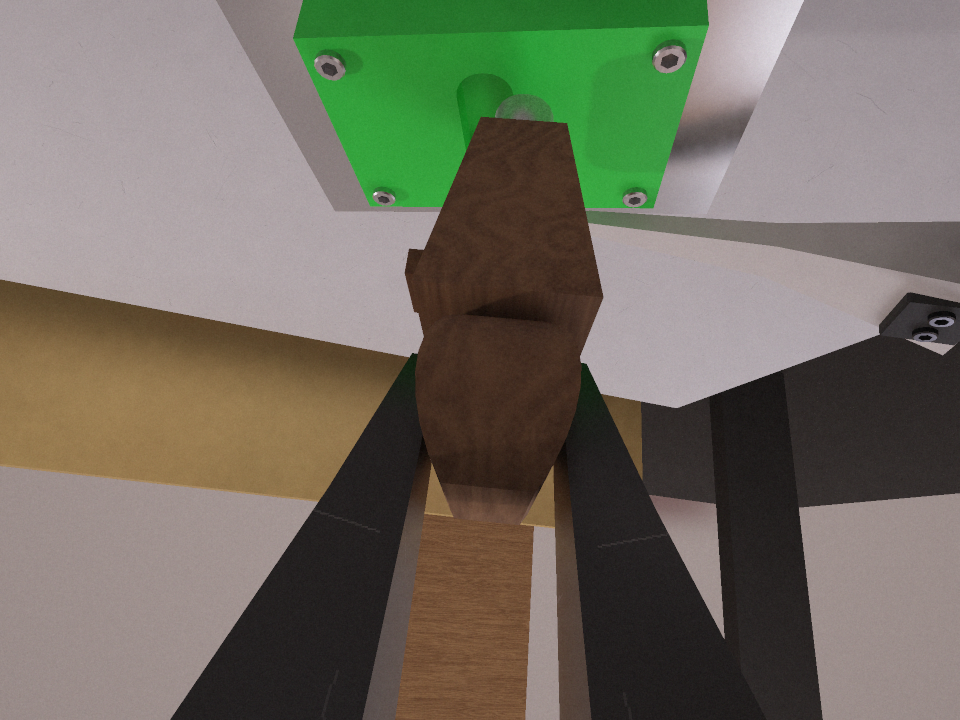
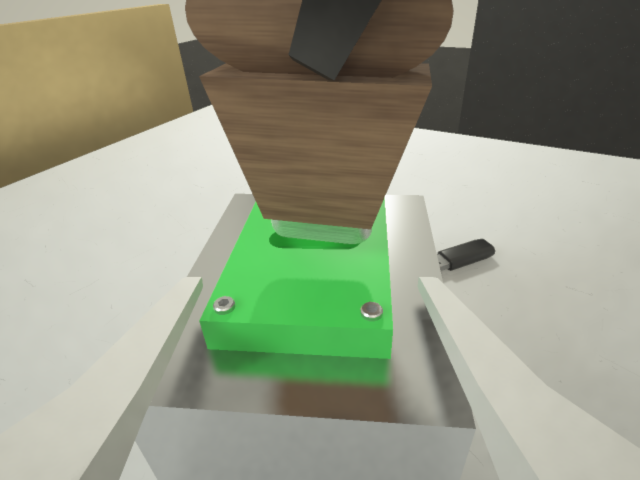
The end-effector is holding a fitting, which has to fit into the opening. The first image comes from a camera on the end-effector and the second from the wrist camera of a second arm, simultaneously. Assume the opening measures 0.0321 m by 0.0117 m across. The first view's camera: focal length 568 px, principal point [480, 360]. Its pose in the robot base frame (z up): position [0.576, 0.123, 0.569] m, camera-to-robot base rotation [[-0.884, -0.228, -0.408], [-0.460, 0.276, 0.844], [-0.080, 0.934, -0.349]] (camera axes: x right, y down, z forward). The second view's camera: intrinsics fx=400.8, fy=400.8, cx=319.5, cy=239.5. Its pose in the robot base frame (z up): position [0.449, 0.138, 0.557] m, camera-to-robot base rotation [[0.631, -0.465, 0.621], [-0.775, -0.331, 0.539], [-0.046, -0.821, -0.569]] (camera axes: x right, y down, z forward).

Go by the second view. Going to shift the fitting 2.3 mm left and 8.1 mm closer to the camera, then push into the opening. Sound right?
Not yet. That move goes the wrong way. Tilt the fitting's tail end 2.5° left, pivoting on its tip. Twist it 5.2° counterclockwise, as seen from its tail end. Move the fitting 2.3 mm left and 8.1 mm farther from the camera. Then push it straight in.
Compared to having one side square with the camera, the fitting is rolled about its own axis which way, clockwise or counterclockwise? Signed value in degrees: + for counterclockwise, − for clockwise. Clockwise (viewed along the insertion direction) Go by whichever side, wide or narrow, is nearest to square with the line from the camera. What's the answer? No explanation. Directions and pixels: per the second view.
-11.0
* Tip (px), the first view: [521, 153]
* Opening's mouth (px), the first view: [489, 133]
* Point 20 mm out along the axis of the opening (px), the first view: [482, 209]
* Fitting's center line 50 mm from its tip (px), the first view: [499, 376]
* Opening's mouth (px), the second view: [314, 238]
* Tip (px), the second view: [321, 231]
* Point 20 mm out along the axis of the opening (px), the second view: [311, 186]
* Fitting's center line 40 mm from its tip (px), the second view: [321, 101]
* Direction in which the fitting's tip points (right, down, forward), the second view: [0.00, 0.83, 0.56]
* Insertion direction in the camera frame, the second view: [0.05, 0.82, 0.57]
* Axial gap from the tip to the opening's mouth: 8.4 mm
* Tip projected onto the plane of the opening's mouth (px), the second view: [322, 252]
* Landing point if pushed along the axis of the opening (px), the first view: [523, 121]
